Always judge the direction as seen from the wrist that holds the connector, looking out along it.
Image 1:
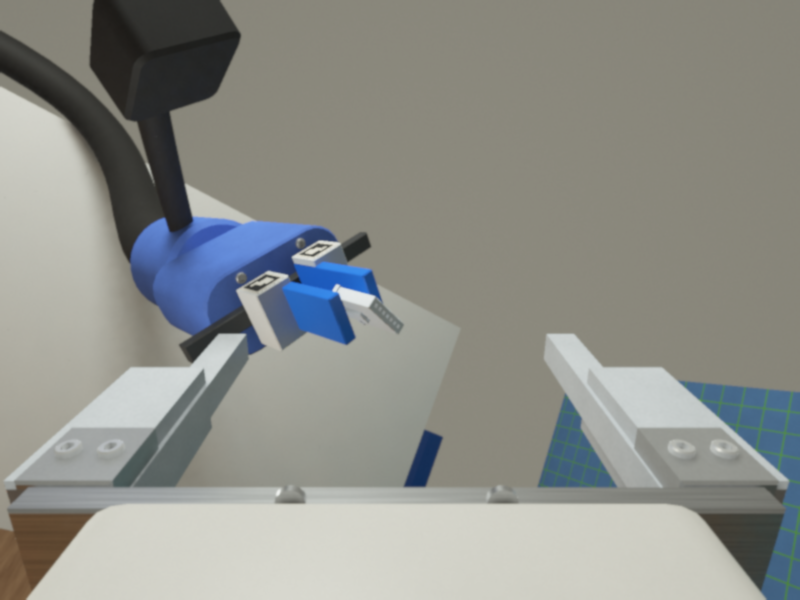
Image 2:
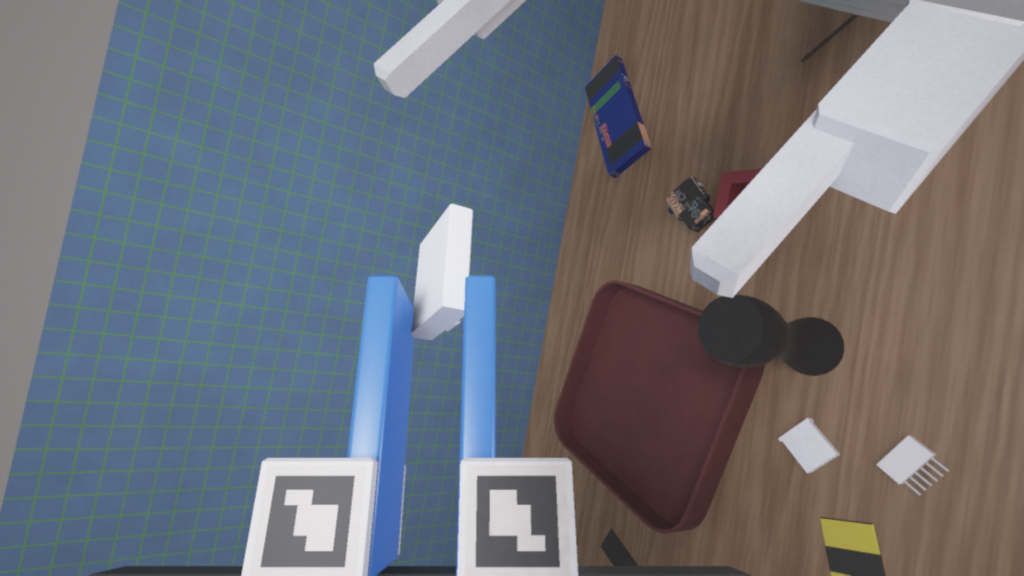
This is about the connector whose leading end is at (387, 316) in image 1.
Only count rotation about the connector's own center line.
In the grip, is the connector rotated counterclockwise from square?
no
